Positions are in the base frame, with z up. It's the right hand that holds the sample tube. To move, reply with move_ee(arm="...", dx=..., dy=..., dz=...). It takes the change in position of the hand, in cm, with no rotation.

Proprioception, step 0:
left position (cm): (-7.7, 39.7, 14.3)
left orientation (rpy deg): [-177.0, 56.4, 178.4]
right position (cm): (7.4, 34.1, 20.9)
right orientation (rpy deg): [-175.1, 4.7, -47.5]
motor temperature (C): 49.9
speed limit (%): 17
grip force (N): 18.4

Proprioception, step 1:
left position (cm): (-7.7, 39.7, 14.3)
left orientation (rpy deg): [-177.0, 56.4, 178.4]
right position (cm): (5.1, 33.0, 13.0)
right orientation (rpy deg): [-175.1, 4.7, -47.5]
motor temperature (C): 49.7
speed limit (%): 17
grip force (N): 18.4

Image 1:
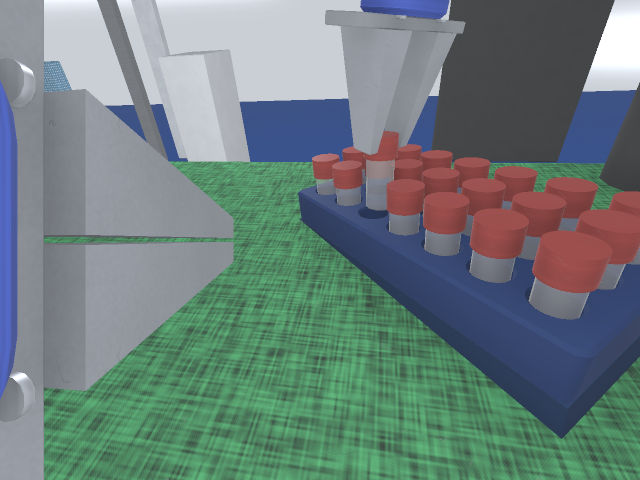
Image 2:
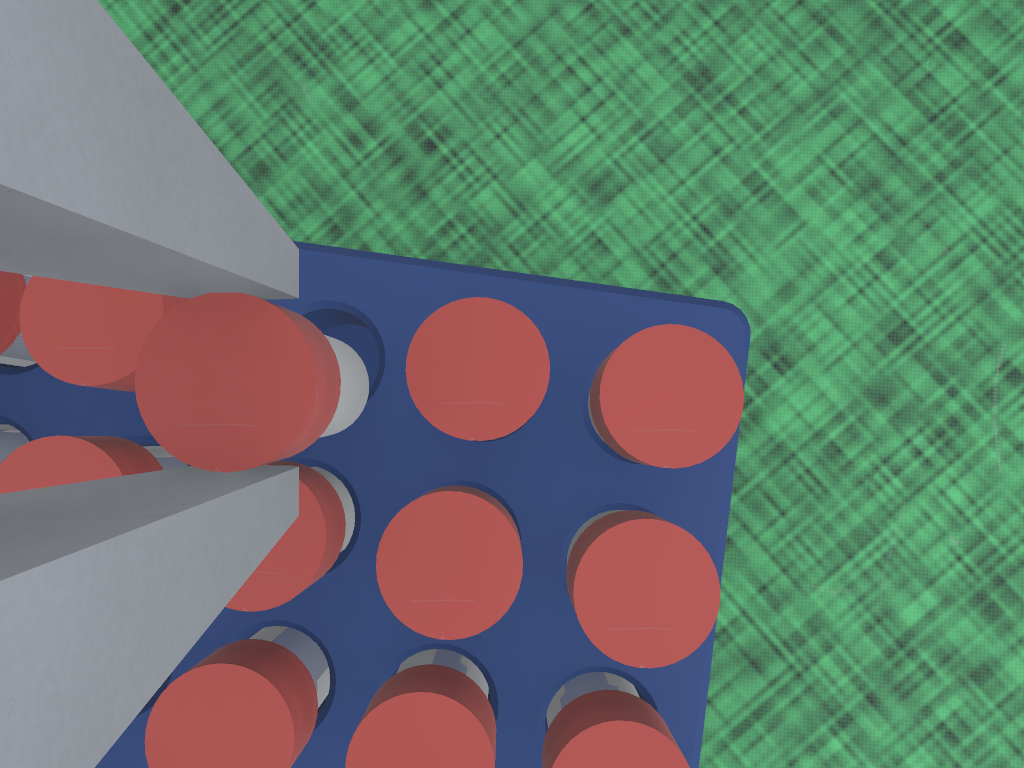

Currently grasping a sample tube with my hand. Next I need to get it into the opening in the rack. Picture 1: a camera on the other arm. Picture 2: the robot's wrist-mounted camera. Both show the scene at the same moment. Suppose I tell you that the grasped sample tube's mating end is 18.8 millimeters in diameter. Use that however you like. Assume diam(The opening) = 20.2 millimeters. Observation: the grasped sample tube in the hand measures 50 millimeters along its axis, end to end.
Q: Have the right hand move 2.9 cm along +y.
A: move_ee(arm="right", dx=0.0, dy=2.9, dz=0.0)
